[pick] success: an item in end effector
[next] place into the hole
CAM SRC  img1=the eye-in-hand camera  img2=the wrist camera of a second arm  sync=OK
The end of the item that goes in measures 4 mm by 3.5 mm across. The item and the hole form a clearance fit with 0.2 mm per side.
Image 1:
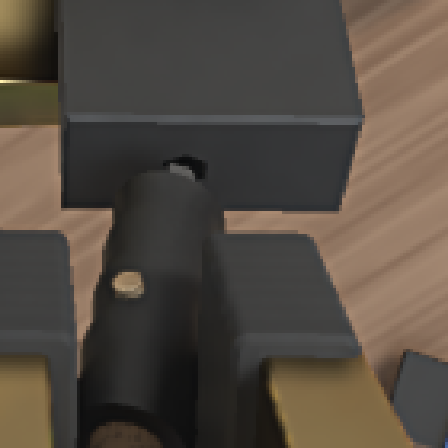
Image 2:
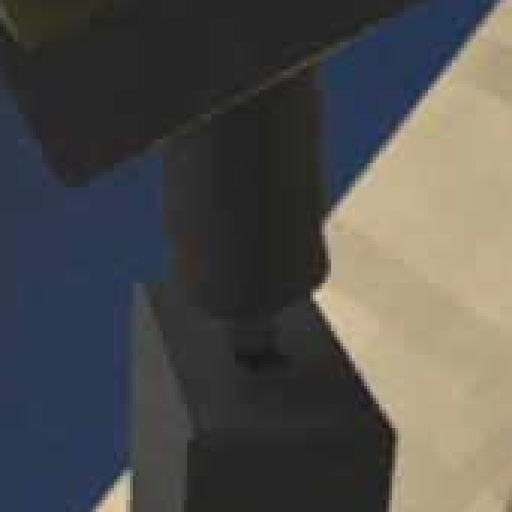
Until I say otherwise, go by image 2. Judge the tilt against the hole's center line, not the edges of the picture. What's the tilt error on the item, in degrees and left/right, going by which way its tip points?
6° right

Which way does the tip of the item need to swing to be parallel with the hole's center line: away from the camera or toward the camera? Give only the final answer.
Toward

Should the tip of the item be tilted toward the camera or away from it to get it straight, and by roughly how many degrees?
Toward the camera, 13°

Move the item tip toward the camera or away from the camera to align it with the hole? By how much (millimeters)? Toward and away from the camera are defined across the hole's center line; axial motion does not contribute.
Away, 1.2 mm

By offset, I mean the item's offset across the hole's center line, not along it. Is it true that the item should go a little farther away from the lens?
Yes

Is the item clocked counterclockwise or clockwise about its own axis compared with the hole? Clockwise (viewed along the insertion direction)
Counterclockwise
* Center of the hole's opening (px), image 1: [184, 171]
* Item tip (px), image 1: [176, 179]
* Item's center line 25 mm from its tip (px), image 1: [137, 390]
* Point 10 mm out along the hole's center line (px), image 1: [192, 260]
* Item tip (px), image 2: [252, 337]
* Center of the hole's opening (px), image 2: [265, 356]
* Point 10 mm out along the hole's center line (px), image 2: [274, 220]
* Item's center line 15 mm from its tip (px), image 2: [240, 144]
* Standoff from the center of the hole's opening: 1.9 mm
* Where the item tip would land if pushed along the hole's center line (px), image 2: [250, 363]
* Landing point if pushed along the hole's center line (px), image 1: [174, 163]

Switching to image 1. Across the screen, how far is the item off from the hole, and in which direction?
0.8 mm to the left

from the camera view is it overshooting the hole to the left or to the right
to the left
